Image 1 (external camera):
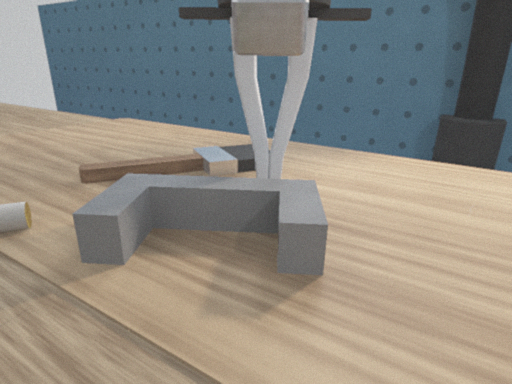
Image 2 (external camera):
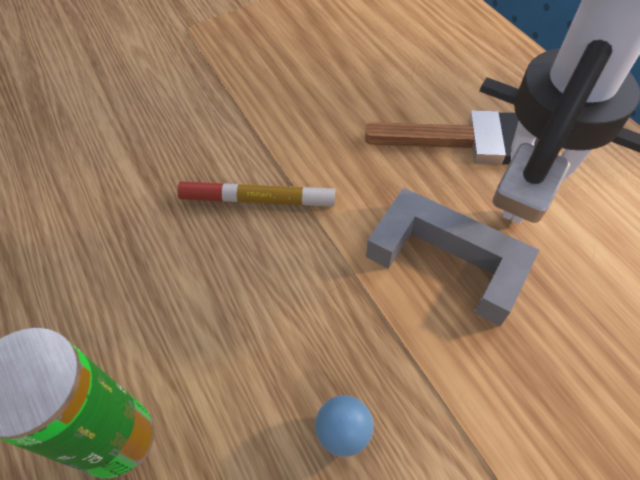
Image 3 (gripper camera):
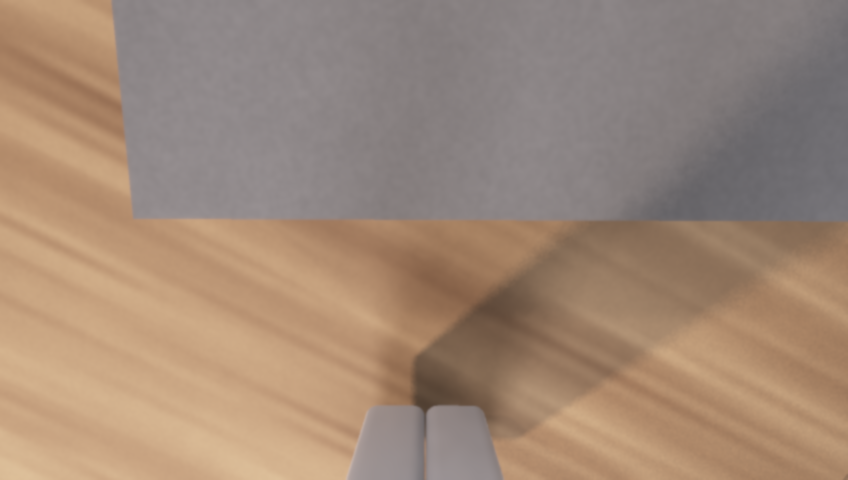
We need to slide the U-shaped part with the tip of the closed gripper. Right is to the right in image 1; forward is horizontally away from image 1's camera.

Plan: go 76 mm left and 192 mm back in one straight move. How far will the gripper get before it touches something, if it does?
About 34 mm
